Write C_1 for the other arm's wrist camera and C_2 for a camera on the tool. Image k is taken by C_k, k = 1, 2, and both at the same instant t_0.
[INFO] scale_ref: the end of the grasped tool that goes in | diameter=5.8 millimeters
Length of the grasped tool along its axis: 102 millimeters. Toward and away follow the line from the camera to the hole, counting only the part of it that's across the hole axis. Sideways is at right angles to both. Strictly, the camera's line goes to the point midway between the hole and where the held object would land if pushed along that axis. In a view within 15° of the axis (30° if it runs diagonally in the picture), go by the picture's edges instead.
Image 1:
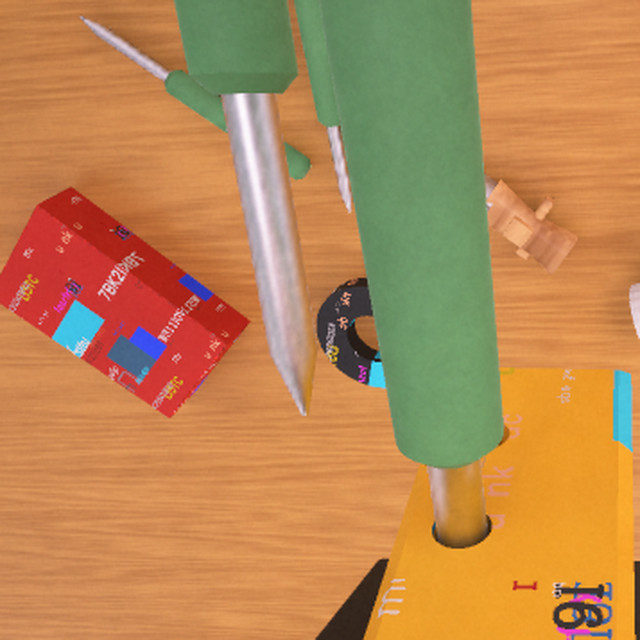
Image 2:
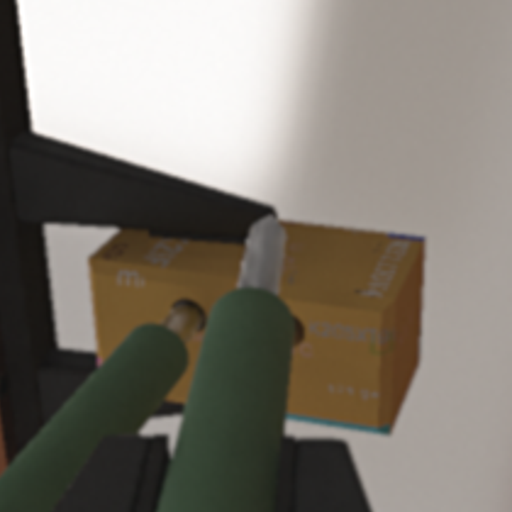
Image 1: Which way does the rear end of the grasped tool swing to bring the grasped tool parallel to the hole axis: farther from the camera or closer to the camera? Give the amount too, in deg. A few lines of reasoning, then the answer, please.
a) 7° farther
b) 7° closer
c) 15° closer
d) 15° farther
If it were straight, the grasped tool would be seen about 57° from end-on
It's seen about 72° from end-on
Its rear end leans 72 - 57 = 15° farther from the camera, so its tip points closer to the camera
=> c
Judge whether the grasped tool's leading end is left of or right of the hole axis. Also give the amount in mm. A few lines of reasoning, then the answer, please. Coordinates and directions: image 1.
Tip at [305, 415], hole at [483, 434]
Gap along the axis ≈ 3.5 mm
Pushed straight in, it lands at [310, 436]
Its miss has a component of 170.9 px left
Scale that way ≈ 7.77 px/mm
Offset = 170.9 / 7.77 = 22.0 mm
=> 22.0 mm left
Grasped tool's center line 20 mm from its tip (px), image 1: [277, 260]
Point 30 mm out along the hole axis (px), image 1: [463, 220]
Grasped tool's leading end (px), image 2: [271, 217]
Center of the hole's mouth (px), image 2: [286, 330]
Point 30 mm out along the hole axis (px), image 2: [226, 422]
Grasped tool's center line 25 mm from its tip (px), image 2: [260, 278]
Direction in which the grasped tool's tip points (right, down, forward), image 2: [-0.01, -0.40, 0.92]
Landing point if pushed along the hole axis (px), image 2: [277, 209]
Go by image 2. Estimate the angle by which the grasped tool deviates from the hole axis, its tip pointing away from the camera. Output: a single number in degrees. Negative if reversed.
11
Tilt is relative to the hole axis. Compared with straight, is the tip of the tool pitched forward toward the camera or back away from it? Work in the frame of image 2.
The tip is pitched back away from the camera.
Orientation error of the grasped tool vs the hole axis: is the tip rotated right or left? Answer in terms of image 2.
Left
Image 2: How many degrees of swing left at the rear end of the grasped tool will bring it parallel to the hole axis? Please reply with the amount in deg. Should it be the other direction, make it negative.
11
